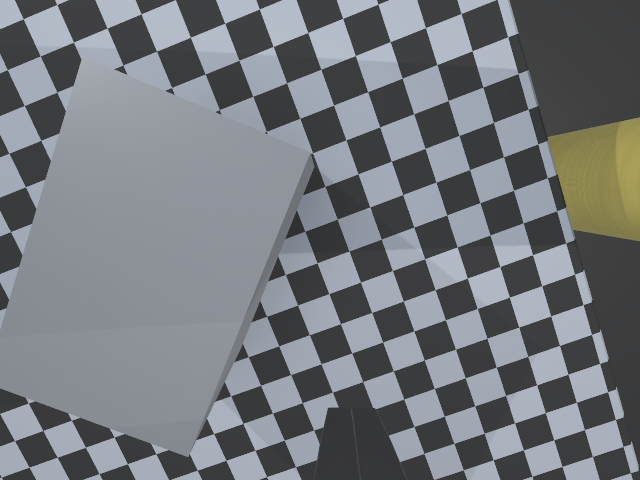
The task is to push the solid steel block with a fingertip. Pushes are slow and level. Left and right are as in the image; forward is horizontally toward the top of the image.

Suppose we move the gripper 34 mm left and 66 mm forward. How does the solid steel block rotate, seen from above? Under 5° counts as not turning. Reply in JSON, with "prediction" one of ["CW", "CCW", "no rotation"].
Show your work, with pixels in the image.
The push goes from (350, 424) to (224, 196).
In the image, it goes mostly up.
The center of mass is at (186, 250). Projected to the push's height, it's at (148, 268).
The push's line passes right of the center of mass.
Pushing up, right of the center of mass, turns it counterclockwise.
Answer: {"prediction": "CCW"}

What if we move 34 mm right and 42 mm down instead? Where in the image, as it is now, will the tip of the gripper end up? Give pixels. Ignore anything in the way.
(426, 358)

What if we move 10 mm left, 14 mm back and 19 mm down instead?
(318, 426)
